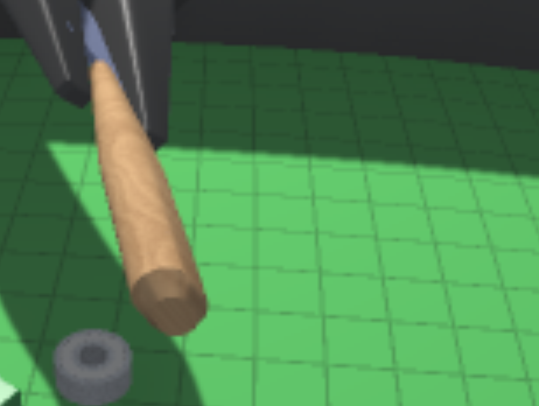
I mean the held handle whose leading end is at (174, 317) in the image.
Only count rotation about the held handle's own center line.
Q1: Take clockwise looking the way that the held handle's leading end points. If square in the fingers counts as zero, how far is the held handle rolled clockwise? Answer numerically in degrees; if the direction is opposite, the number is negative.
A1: -16

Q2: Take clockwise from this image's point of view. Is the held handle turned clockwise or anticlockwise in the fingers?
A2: Clockwise

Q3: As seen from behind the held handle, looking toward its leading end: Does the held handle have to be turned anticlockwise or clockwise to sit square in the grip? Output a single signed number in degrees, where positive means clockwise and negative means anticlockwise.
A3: 16

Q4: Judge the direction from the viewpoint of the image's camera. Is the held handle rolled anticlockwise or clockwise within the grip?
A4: Clockwise
